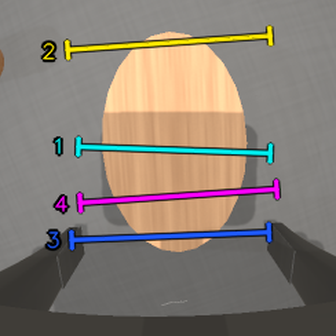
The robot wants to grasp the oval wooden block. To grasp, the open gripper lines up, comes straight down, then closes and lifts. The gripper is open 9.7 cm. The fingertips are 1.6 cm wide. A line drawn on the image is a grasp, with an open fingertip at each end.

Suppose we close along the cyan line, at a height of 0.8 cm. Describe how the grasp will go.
It's held firmly, and lifts cleanly.
